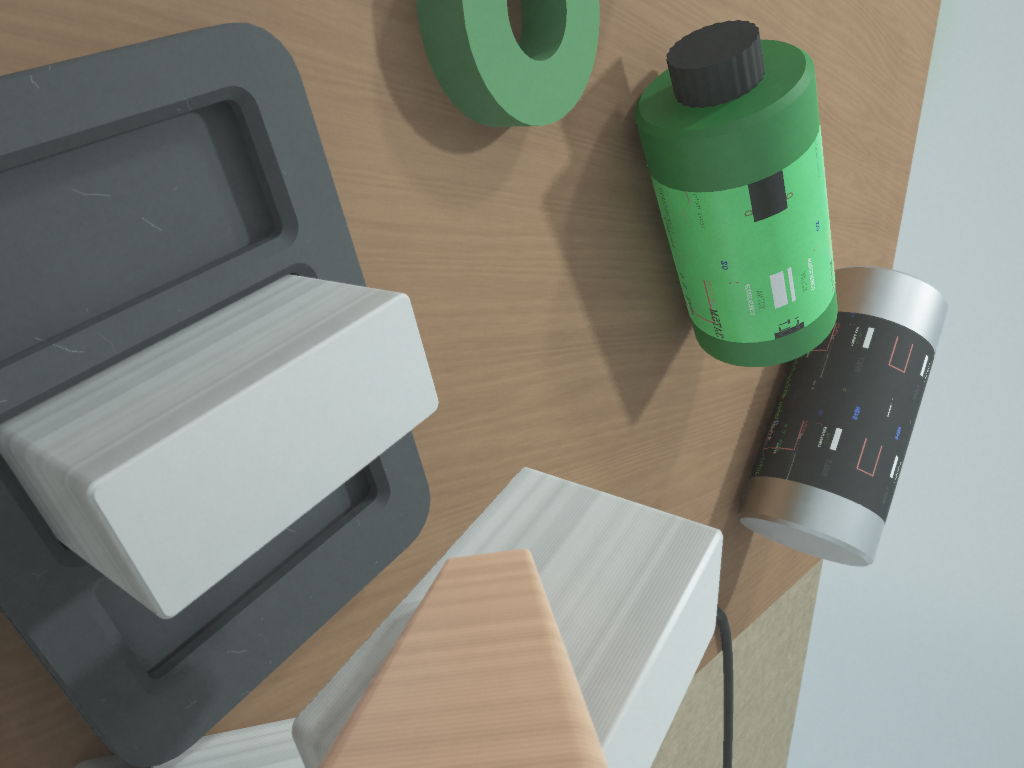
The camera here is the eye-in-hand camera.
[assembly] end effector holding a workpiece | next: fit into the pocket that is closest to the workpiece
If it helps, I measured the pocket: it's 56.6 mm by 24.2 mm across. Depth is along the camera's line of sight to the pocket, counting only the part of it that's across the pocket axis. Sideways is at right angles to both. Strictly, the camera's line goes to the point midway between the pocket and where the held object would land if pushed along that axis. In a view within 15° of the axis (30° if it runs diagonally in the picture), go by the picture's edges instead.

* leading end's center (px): (437, 623)
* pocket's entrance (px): (264, 537)
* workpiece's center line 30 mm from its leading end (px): (615, 708)
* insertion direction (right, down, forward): [-0.77, -0.19, 0.60]
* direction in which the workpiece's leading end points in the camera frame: [-0.84, -0.22, 0.49]
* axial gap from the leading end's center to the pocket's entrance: 47 mm
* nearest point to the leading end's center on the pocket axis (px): (438, 631)
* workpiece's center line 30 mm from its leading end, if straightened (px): (602, 712)
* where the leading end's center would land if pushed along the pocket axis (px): (263, 531)
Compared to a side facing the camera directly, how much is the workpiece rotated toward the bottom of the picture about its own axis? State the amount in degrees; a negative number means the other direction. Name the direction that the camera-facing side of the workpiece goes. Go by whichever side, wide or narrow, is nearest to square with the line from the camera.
-31
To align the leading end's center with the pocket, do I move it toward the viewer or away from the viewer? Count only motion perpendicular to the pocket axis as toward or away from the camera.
away
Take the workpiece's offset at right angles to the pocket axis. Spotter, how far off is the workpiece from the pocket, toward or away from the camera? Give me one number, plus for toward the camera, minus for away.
+1 mm
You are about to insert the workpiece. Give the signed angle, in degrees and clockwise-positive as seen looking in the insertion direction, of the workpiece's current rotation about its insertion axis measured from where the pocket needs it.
+2°
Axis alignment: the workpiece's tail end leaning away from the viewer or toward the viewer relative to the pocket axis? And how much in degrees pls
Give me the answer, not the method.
away, 8°
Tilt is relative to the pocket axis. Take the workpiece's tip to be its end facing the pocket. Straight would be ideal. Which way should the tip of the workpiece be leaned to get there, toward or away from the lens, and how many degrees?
Away from the lens, 8°
